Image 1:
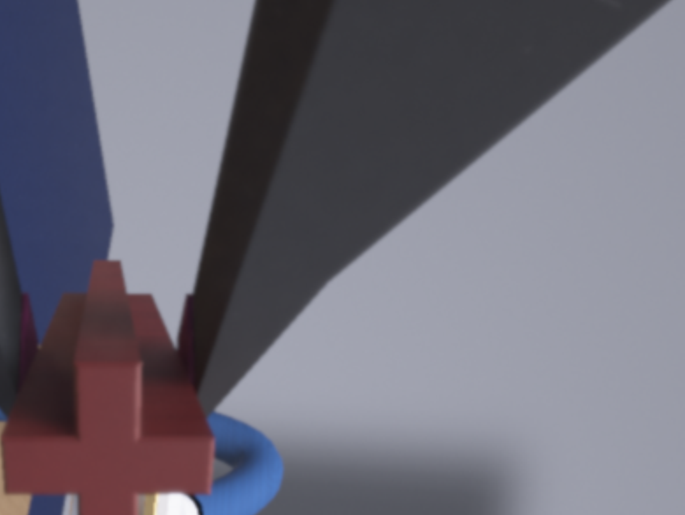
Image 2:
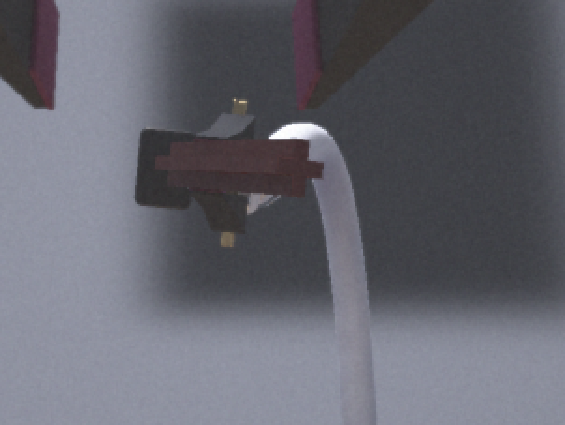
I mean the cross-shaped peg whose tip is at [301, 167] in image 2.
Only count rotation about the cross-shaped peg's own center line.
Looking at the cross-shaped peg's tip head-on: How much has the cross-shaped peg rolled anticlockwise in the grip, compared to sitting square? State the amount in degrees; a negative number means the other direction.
0
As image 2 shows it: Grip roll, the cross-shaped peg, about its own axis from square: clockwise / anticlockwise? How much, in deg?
0°
